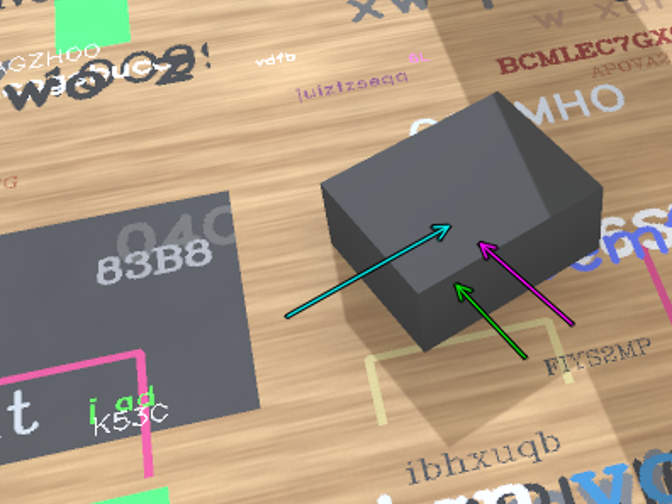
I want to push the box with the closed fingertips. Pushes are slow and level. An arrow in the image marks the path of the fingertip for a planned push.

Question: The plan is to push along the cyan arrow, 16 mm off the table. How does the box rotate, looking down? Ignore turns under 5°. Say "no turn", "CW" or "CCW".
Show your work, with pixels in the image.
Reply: The push goes from (287, 316) to (448, 226).
In the image, it goes mostly right.
The center of mass is at (462, 216).
The push's line passes through the center of mass.
Pushing right, through the center of mass, slides it with almost no turn.
Answer: no turn
